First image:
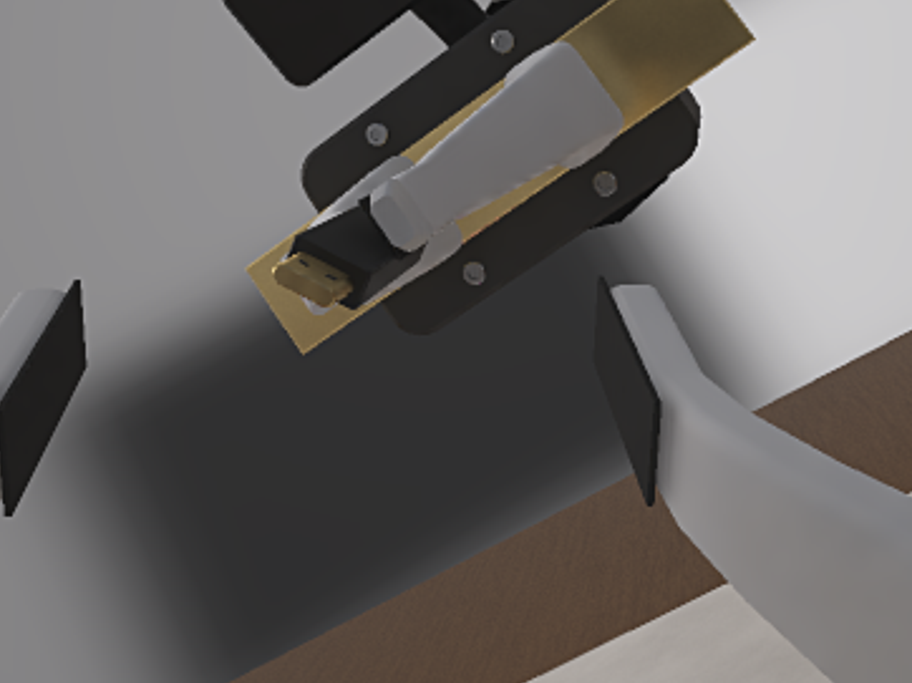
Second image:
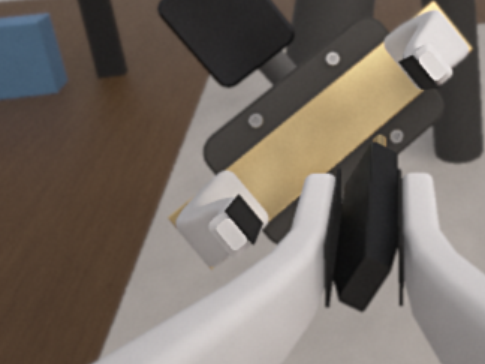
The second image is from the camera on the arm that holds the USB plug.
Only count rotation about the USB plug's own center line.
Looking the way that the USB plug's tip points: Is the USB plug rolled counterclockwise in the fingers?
No
